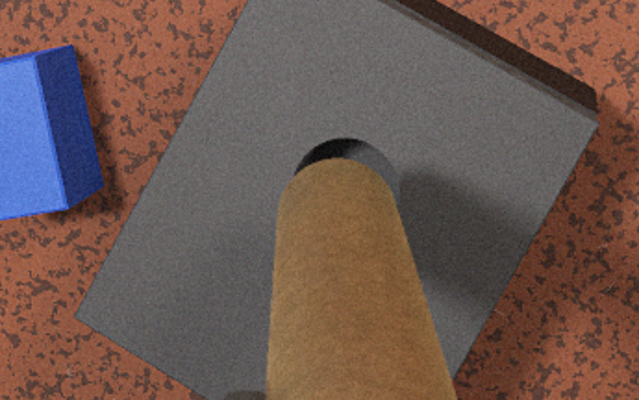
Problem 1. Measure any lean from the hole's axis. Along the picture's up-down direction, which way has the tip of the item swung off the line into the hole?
Upward

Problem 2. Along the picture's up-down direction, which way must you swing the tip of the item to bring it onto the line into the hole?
Downward

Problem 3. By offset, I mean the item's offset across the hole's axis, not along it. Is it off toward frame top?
Yes

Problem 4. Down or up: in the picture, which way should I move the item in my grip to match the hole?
down

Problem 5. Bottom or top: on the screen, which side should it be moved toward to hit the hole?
bottom

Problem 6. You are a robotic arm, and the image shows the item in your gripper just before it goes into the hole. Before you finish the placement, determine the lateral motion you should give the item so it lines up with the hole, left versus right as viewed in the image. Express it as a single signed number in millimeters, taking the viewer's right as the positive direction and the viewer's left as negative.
-2.7 mm

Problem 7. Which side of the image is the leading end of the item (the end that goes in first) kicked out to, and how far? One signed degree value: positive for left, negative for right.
9°

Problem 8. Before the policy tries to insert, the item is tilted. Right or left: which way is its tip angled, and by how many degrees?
Left, 9 degrees

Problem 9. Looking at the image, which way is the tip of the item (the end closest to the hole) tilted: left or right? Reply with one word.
left
